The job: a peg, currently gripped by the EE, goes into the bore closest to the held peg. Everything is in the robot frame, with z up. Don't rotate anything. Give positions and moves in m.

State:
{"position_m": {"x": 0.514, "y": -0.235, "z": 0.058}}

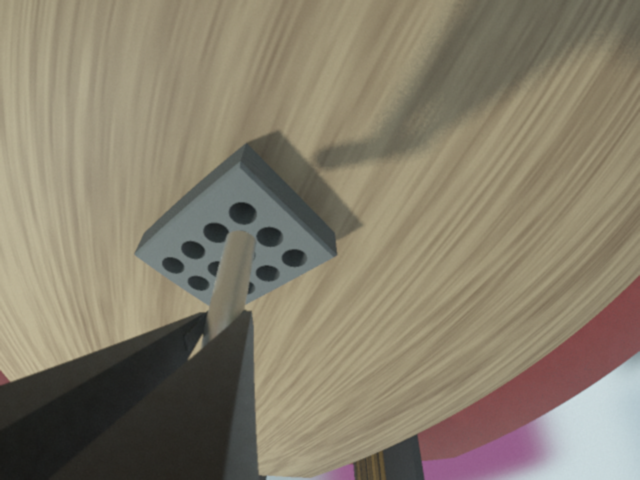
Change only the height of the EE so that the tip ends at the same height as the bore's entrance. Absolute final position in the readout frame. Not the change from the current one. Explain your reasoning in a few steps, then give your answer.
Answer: Now at {"x": 0.514, "y": -0.235, "z": 0.058}
Move by {"x": 0.000, "y": 0.000, "z": -0.019}
x: 0.514 + 0.000 = 0.514
y: -0.235 + 0.000 = -0.235
z: 0.058 - 0.019 = 0.039
Answer: {"x": 0.514, "y": -0.235, "z": 0.039}
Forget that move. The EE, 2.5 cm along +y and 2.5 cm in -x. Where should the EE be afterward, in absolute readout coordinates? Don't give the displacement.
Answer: {"x": 0.489, "y": -0.210, "z": 0.058}
